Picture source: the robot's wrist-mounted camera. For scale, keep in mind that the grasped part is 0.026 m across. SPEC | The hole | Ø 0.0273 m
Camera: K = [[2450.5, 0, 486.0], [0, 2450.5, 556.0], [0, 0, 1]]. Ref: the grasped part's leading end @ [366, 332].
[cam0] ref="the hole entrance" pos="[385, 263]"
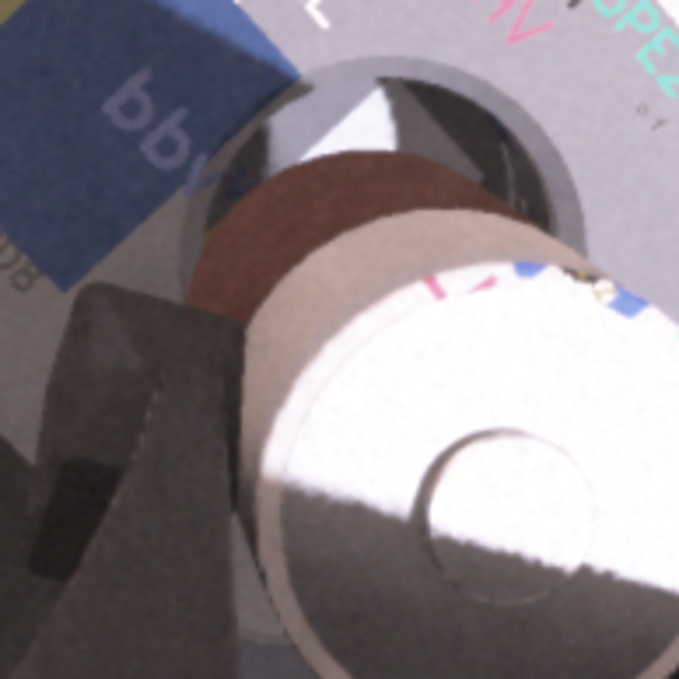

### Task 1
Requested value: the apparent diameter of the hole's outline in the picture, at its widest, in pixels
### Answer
363
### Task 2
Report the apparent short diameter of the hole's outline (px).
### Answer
351
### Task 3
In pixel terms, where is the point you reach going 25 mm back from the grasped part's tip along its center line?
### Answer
[425, 409]
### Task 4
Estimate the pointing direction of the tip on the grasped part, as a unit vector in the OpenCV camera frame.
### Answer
[-0.19, -0.27, 0.94]
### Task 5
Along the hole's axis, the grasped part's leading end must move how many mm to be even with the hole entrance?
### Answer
Can't tell exactly when looking along the axis: roughly 2 to 21 mm. A look from the side would settle it.
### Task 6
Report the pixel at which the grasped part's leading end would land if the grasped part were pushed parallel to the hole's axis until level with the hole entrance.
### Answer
[347, 293]
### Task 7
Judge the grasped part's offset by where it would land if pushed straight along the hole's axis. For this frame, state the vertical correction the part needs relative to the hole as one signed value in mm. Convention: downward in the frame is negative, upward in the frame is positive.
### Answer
+2 mm
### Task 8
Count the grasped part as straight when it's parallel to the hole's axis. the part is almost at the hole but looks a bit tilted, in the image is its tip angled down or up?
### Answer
its tip is angled down.
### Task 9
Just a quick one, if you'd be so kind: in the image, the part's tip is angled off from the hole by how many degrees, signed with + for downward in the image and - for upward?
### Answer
+3°
